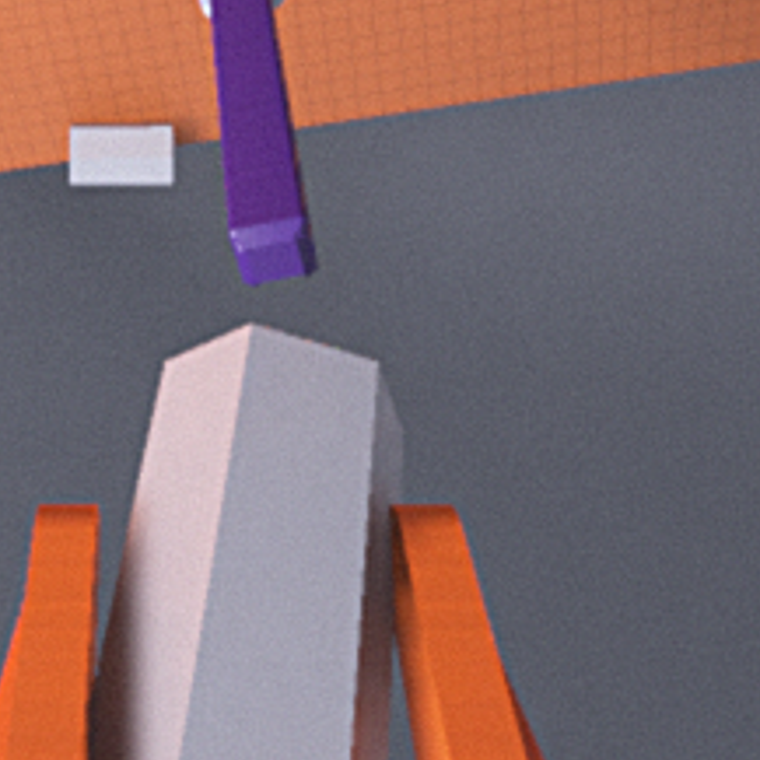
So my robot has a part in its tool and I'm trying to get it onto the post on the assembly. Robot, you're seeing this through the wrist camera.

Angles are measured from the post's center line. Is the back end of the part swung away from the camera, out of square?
Yes
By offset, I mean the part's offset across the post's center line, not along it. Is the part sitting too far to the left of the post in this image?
Yes
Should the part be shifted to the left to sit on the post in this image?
No
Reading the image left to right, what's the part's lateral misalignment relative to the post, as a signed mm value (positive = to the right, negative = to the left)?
-0.8 mm
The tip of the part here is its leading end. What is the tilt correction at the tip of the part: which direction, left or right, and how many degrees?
Left, 13°
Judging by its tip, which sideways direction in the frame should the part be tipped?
Left
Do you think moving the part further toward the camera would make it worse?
Yes
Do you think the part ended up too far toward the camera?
Yes
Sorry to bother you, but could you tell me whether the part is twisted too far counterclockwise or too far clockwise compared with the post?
Counterclockwise
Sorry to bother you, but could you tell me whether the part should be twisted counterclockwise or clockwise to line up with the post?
Clockwise
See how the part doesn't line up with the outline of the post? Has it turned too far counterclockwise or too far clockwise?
counterclockwise
